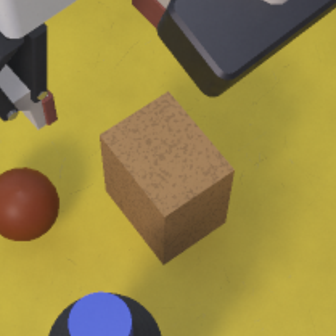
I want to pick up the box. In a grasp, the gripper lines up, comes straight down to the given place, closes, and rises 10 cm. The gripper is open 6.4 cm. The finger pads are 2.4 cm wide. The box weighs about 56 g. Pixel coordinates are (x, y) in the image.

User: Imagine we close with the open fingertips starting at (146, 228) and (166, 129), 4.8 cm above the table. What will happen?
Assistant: A finger hits the box on the way in.
